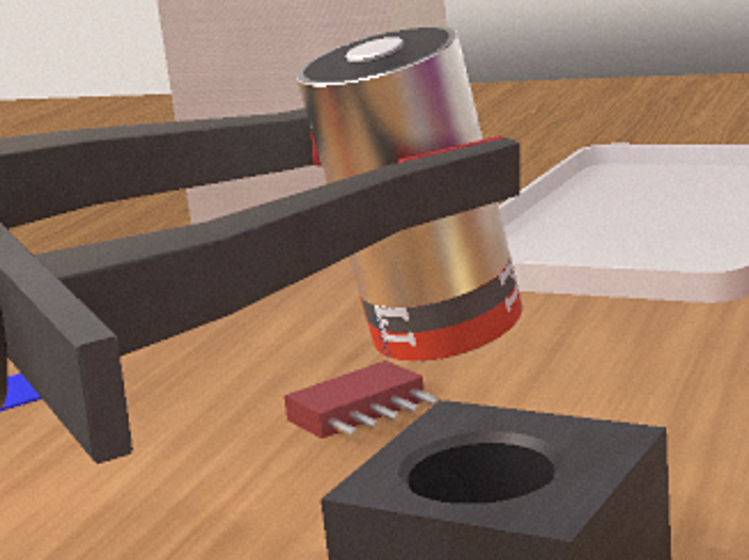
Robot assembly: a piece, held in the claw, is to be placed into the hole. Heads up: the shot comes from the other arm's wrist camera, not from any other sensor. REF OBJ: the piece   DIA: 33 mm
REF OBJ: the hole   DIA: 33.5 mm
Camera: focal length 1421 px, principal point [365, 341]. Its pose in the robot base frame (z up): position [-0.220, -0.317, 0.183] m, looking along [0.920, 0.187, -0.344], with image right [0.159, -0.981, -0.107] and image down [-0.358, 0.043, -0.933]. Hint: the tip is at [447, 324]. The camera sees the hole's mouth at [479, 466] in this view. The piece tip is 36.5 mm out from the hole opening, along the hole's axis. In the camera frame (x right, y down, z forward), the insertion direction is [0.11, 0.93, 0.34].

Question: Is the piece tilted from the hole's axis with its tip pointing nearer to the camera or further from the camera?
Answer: further
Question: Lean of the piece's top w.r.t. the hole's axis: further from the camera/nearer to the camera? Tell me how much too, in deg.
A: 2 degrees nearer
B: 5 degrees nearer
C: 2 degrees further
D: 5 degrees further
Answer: B
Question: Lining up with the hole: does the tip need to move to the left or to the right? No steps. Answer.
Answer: right
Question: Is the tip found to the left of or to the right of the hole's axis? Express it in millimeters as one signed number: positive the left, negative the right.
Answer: 4.3
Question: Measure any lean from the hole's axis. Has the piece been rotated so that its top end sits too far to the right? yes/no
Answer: no
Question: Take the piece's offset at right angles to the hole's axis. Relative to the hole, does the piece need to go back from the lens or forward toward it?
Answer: Back from the lens, 4.9 mm.
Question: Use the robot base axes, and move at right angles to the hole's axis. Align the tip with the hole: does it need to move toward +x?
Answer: yes
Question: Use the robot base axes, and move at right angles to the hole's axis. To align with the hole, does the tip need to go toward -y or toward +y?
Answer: -y
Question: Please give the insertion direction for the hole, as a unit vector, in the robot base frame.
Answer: [0.00, 0.00, -1.00]
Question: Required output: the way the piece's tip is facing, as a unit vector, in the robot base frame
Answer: [0.11, -0.14, -0.98]
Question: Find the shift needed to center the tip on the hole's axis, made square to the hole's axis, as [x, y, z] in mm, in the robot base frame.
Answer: [5.4, -3.6, 0.0]
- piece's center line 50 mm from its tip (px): [389, 105]
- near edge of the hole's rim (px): [483, 499]
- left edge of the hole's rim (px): [406, 472]
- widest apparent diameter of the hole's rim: 147 px
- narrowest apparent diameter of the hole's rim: 63 px
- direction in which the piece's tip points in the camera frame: [0.26, 0.87, 0.41]
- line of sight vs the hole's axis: 64 degrees
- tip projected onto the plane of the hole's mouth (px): [461, 477]
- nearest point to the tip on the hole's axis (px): [466, 315]
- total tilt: 10 degrees
